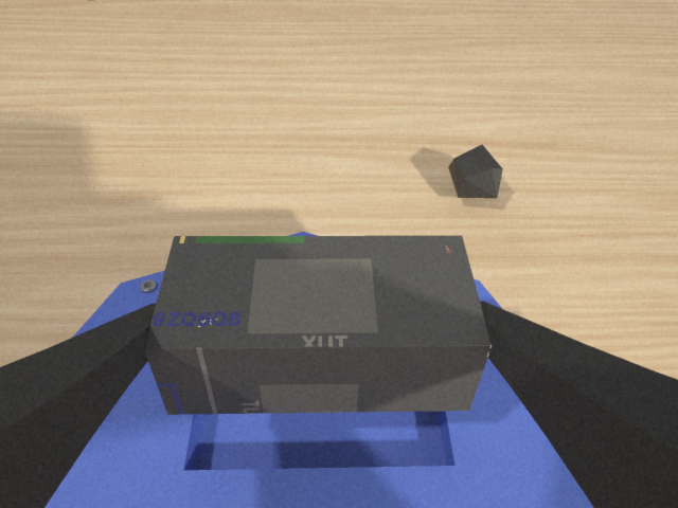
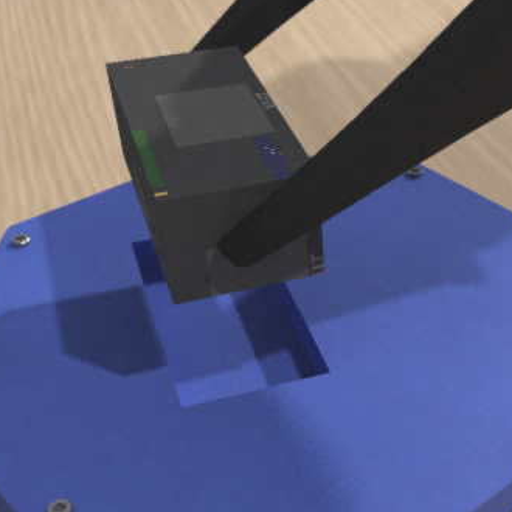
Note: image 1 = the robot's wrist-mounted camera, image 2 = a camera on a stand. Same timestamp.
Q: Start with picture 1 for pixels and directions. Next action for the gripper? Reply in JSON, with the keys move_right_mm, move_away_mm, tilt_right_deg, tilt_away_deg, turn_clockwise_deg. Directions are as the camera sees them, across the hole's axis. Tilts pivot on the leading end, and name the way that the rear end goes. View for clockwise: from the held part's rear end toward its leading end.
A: {"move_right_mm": 0.0, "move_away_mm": 0.7, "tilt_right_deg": 0, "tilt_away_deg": -1, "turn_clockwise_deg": 0}
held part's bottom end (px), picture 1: (319, 354)
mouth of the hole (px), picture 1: (320, 407)
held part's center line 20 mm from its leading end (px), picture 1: (319, 291)
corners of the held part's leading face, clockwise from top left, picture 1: (190, 304), (446, 303), (469, 411), (167, 415)
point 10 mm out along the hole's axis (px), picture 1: (320, 385)
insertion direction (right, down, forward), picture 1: [-0.02, 0.71, 0.71]
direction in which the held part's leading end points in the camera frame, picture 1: [-0.02, 0.71, 0.70]
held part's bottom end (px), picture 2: (214, 209)
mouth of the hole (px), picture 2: (222, 302)
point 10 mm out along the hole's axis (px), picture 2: (218, 265)
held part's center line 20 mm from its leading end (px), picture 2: (203, 120)
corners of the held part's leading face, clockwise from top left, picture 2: (123, 155), (246, 135), (324, 273), (174, 305)
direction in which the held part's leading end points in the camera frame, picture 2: [-0.01, 0.77, 0.63]
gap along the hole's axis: 23.8 mm
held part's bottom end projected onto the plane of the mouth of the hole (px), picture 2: (225, 301)
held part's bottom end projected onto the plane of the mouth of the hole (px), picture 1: (320, 410)
